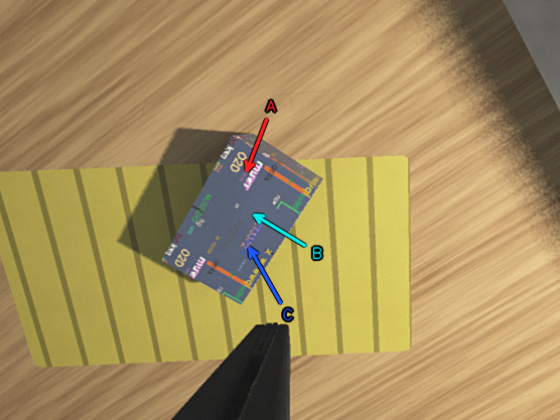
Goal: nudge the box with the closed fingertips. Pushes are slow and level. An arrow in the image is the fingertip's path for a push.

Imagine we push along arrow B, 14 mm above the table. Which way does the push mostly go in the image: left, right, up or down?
left

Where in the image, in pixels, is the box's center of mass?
(247, 216)

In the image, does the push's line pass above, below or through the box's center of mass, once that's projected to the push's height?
Through it

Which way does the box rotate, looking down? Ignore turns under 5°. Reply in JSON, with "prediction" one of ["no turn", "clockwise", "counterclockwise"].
{"prediction": "no turn"}
